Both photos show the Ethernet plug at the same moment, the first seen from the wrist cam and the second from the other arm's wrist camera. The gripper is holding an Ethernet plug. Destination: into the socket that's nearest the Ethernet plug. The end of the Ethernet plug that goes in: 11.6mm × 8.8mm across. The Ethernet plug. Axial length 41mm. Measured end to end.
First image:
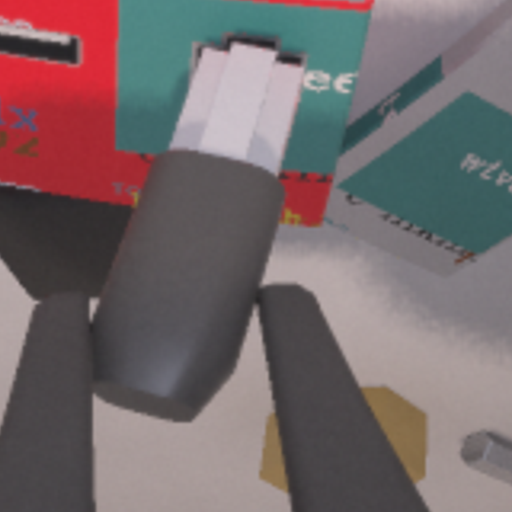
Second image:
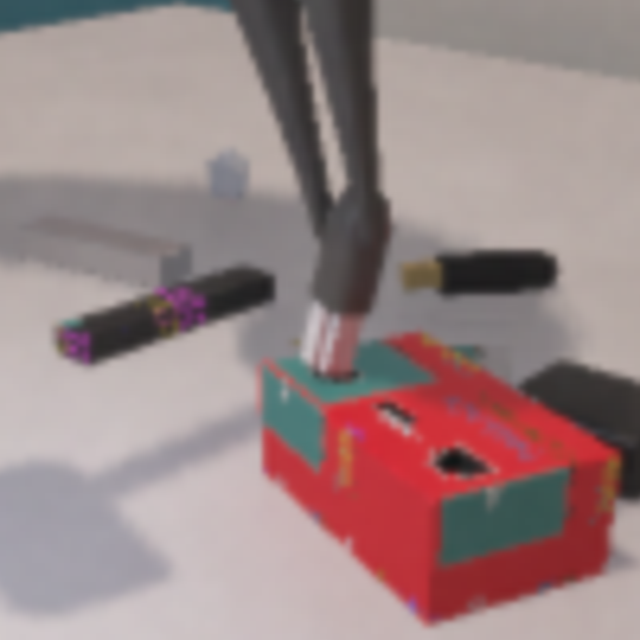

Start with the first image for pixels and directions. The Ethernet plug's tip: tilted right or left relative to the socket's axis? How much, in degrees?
right, 8 deg
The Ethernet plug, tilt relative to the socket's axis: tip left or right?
right
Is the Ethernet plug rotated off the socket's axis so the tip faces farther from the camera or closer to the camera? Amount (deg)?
closer, 10 deg
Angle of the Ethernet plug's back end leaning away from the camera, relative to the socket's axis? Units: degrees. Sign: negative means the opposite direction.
10
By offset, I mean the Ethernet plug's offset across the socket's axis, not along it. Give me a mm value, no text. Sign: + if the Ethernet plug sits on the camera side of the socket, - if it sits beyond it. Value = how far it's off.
2.9
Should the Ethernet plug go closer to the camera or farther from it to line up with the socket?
Farther
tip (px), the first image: (252, 72)
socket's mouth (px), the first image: (247, 72)
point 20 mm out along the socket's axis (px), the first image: (227, 205)
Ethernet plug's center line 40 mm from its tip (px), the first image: (147, 389)
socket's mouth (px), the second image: (337, 371)
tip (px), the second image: (326, 362)
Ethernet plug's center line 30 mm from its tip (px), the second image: (355, 243)
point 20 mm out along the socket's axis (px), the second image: (338, 290)
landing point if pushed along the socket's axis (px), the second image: (325, 372)
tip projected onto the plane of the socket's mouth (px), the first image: (254, 56)
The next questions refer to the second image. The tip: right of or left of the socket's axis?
left
